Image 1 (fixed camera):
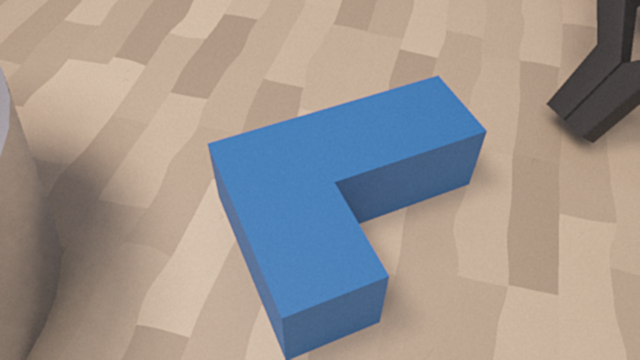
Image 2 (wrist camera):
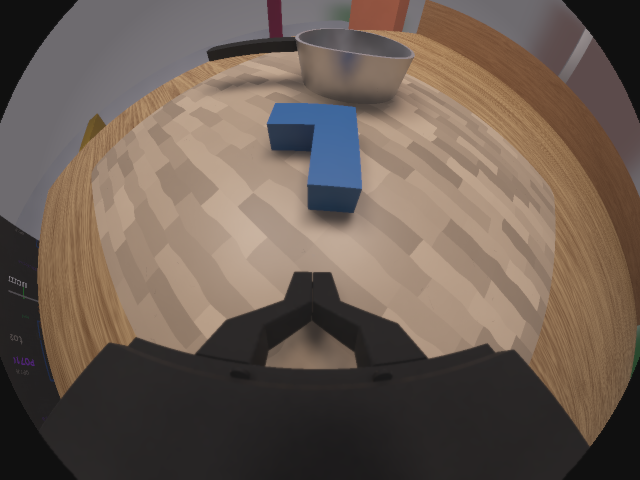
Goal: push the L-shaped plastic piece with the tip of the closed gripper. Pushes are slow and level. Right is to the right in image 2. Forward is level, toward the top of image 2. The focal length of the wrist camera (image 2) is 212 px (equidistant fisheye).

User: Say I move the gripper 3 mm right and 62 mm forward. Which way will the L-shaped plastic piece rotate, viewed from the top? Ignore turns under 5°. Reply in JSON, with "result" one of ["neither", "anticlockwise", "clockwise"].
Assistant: {"result": "neither"}

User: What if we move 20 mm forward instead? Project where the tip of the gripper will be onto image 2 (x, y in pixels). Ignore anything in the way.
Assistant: [312, 246]
